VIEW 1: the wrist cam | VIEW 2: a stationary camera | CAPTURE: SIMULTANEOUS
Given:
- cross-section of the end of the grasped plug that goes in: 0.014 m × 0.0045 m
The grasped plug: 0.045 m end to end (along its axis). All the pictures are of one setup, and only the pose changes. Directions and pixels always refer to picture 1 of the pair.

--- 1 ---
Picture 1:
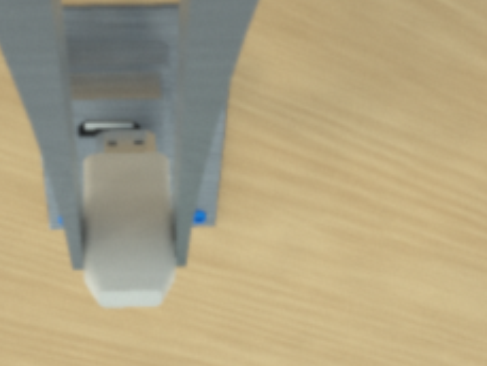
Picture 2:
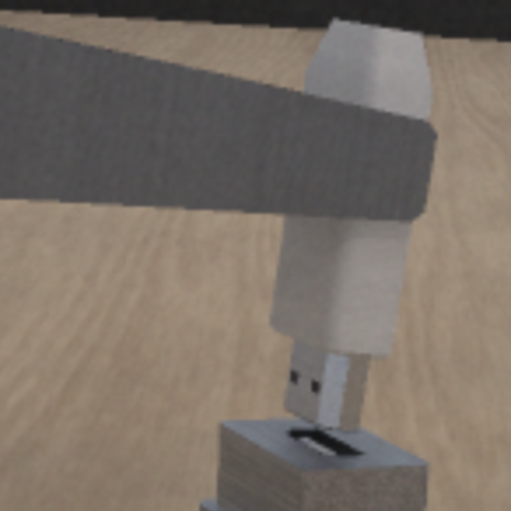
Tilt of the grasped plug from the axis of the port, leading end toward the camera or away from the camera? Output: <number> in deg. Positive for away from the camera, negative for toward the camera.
-7
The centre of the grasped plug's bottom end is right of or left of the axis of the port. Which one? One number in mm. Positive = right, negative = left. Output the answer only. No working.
3.8
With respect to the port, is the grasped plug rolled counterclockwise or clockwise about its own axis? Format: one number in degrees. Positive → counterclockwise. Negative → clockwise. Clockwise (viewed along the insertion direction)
0
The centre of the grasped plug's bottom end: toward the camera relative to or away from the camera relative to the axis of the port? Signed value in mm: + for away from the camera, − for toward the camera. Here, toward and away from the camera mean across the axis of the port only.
0.9
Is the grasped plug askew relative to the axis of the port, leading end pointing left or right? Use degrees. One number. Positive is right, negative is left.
-1
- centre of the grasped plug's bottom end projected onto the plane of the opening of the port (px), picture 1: (125,130)

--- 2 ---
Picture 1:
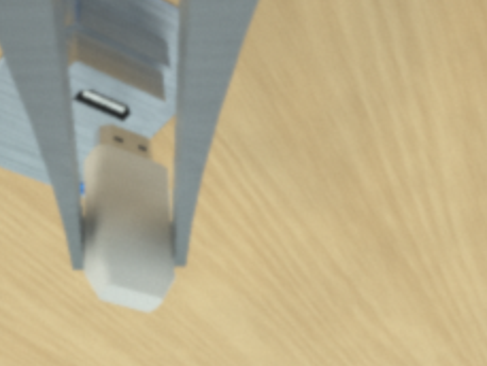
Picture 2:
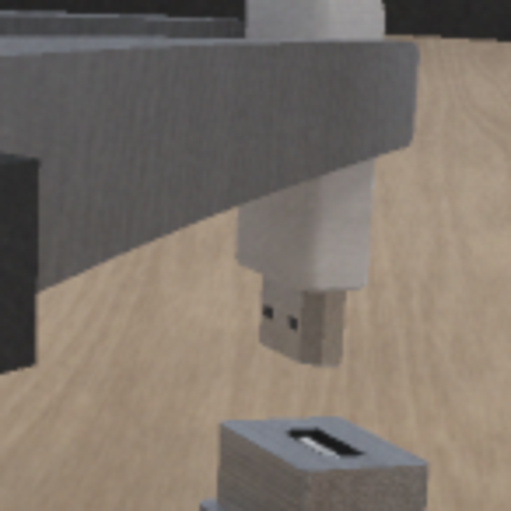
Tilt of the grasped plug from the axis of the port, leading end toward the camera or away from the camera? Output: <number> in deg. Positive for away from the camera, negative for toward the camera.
1
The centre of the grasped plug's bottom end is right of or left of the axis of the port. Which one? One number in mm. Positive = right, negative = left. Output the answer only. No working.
4.5
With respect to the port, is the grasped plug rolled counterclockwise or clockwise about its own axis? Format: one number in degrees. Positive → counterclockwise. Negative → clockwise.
5
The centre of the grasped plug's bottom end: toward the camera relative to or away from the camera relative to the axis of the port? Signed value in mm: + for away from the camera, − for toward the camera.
0.5
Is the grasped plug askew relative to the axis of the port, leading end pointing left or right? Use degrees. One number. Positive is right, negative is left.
1
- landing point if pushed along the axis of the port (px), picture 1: (123,104)

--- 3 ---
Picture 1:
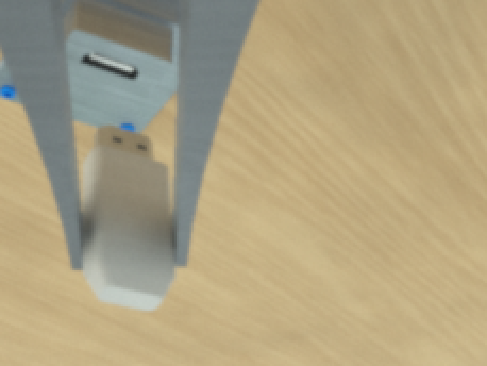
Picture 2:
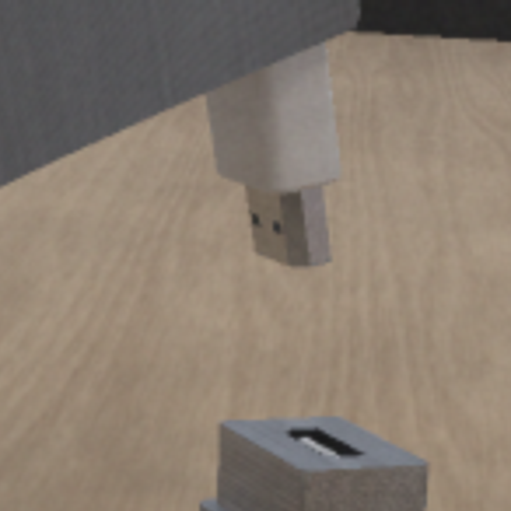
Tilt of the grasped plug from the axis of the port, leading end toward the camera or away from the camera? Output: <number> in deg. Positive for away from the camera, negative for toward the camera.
10
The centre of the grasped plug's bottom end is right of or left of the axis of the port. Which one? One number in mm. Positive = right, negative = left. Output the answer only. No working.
4.5
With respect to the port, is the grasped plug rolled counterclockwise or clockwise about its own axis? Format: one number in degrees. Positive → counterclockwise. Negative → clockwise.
0
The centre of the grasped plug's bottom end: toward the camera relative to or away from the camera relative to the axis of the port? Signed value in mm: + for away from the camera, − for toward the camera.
-2.3
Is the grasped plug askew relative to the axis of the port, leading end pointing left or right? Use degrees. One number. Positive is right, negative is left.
-4
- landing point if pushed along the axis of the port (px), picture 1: (130,61)

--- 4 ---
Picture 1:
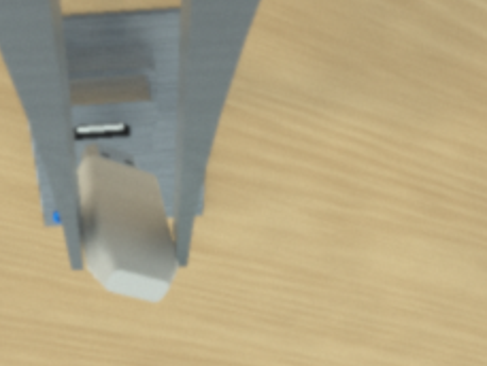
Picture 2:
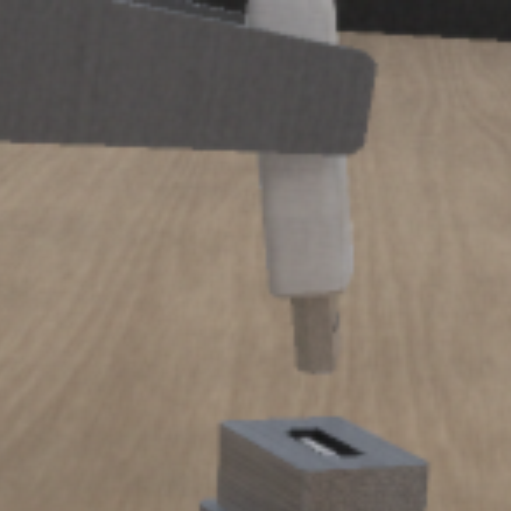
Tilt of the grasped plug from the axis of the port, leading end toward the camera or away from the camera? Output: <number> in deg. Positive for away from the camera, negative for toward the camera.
6
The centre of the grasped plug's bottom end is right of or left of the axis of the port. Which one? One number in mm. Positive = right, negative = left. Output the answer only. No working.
2.0
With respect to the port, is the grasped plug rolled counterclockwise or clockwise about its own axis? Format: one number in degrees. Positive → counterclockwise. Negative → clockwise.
-28
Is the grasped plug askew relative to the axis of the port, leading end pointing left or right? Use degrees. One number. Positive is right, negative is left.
-4
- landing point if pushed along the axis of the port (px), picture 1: (108,130)
